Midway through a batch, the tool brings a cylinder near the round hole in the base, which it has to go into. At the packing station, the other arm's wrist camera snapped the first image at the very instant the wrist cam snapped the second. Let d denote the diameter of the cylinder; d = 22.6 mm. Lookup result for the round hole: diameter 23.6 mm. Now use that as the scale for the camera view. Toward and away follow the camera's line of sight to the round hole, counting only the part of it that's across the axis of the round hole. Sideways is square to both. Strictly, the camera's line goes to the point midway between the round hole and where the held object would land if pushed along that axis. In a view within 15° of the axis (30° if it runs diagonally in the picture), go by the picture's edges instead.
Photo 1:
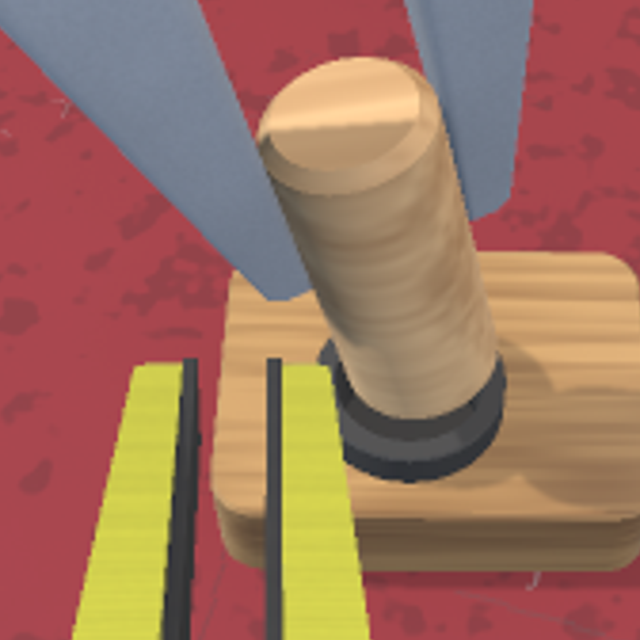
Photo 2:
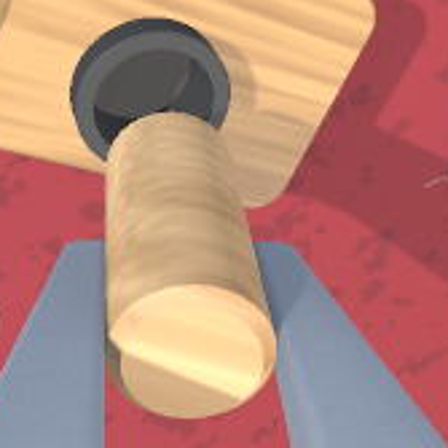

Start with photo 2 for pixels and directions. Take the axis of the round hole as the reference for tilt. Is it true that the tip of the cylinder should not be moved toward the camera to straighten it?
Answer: No

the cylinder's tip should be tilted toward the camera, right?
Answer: yes

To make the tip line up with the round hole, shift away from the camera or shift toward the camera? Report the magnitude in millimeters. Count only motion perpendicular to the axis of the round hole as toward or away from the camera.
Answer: 5.1 mm toward

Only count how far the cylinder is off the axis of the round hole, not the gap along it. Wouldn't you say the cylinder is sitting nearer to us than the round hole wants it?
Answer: No
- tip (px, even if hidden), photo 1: (424, 361)
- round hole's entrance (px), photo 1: (409, 377)
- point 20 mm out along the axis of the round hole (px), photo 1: (411, 299)
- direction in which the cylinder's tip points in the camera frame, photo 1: [0.26, 0.60, 0.76]
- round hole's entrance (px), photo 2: (154, 105)
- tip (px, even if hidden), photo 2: (167, 162)
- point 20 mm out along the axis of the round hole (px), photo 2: (180, 160)
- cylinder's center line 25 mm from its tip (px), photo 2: (177, 240)
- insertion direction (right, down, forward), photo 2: [-0.18, -0.49, 0.85]
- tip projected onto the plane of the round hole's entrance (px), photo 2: (153, 130)
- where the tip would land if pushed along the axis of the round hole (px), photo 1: (422, 405)

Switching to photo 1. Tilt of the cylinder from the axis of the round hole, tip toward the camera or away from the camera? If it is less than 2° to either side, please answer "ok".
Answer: ok
